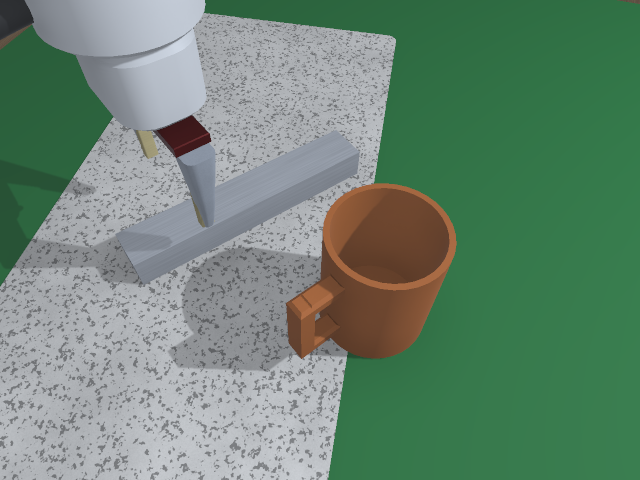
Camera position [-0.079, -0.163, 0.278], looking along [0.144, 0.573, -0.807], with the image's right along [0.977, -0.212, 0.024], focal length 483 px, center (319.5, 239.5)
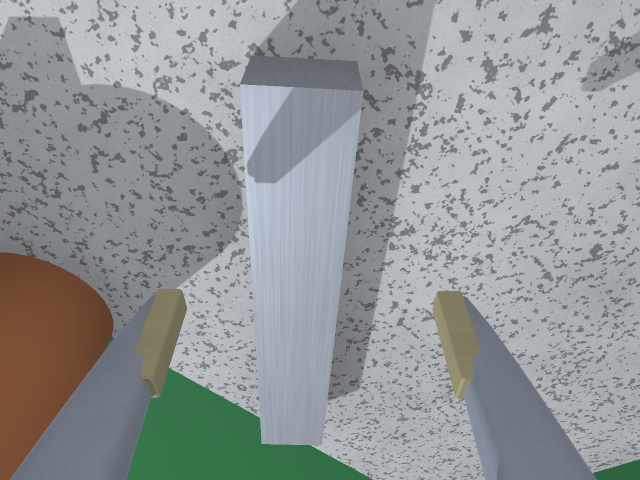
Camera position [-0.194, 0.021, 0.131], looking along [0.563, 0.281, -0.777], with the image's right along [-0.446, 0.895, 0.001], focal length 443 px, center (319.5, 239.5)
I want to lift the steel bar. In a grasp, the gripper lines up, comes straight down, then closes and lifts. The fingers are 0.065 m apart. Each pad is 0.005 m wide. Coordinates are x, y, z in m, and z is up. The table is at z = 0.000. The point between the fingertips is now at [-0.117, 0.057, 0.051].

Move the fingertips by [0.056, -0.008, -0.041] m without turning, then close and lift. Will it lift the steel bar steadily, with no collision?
No

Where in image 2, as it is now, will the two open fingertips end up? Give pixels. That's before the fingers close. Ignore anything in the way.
[152, 304] and [315, 305]

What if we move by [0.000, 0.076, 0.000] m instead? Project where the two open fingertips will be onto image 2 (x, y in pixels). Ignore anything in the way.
[425, 374] and [635, 375]

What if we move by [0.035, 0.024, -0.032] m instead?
[242, 312] and [414, 313]

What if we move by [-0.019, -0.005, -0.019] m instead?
[203, 197] and [446, 199]

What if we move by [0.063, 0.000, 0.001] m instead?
[133, 416] and [325, 417]
